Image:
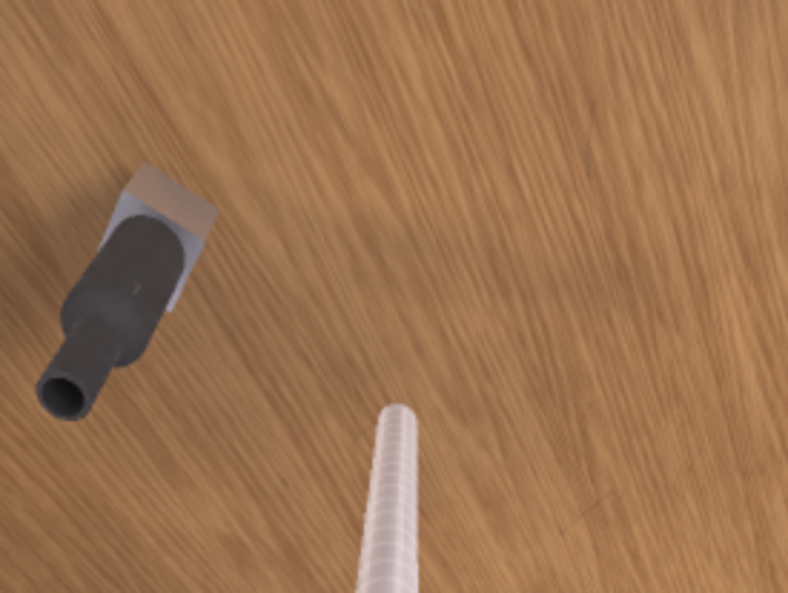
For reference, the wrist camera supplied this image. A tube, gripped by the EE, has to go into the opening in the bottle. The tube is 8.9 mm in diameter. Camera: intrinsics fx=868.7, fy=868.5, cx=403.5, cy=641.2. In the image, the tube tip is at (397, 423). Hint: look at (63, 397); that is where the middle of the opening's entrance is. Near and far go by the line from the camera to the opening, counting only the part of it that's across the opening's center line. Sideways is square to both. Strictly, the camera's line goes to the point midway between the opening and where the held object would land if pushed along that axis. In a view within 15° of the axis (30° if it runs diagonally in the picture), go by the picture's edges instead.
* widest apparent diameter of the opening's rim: 47 px
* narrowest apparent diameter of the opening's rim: 35 px
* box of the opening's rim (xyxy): [41, 377, 85, 416]
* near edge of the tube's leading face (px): (404, 405)
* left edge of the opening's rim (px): (41, 390)
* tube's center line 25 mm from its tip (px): (395, 457)
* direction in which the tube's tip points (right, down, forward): [0.01, -0.50, 0.87]
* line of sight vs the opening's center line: 34°
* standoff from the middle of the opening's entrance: 11.3 mm
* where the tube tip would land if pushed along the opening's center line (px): (397, 399)
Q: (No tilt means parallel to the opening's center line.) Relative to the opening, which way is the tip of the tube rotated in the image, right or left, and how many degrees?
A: Right, 6 degrees
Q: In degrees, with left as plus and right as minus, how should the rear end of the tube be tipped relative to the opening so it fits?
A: -6°
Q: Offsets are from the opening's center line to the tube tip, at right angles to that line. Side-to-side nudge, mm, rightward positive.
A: -74.3 mm
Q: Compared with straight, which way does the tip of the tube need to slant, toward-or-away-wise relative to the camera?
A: Toward the camera
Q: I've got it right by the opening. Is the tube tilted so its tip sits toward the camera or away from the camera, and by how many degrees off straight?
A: Tip away from the camera, 12°
